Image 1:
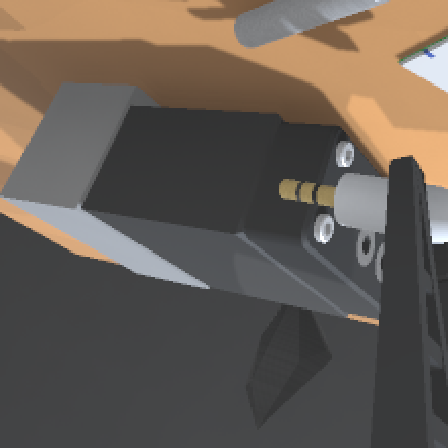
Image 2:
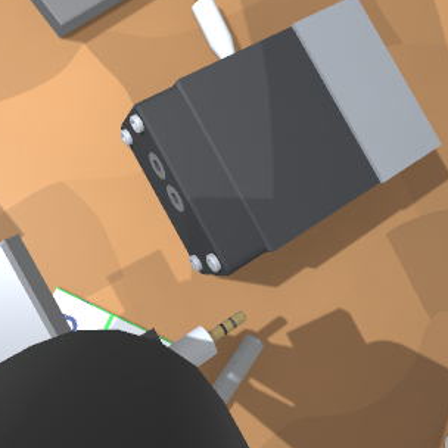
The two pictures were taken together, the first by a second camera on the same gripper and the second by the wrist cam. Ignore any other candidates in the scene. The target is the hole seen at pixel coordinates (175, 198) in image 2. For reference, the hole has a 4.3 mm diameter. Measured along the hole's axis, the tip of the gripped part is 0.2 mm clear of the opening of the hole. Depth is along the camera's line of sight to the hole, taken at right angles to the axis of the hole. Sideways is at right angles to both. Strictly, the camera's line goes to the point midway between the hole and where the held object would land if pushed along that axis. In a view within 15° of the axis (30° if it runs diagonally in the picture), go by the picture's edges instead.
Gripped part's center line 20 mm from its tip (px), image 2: (191, 351)

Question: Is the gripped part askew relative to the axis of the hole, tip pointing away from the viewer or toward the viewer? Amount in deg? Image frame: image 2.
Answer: Away, 2 degrees

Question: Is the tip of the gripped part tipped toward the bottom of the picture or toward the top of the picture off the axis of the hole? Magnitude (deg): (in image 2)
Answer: 0 degrees

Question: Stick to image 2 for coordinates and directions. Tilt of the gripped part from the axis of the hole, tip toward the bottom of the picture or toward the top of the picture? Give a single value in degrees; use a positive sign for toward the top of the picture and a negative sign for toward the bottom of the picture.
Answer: 0
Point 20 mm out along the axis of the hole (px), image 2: (121, 228)
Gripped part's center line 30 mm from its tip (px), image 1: (428, 213)
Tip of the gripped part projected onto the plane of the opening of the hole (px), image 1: (281, 187)
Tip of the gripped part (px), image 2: (243, 315)
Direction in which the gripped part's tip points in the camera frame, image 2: [0.83, -0.43, 0.36]
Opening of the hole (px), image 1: (366, 244)
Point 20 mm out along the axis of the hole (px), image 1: (446, 257)
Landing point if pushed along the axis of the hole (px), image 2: (244, 314)
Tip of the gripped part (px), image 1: (282, 188)

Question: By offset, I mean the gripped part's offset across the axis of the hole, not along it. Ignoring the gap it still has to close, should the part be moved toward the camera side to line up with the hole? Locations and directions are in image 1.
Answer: No

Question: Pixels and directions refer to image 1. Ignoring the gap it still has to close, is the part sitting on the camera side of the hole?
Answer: Yes
